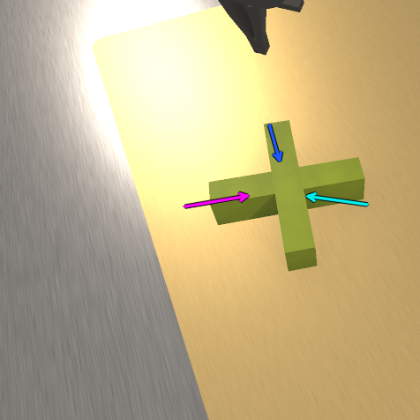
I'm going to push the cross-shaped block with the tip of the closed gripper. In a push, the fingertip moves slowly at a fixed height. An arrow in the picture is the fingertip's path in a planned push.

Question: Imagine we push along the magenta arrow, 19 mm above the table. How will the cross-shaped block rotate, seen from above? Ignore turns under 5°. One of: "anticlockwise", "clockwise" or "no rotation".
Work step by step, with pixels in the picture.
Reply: The push goes from (185, 206) to (247, 195).
In the picture, it goes mostly right.
The center of mass is at (288, 190).
The push's line passes through the center of mass.
Pushing right, through the center of mass, slides it with almost no turn.
Answer: no rotation
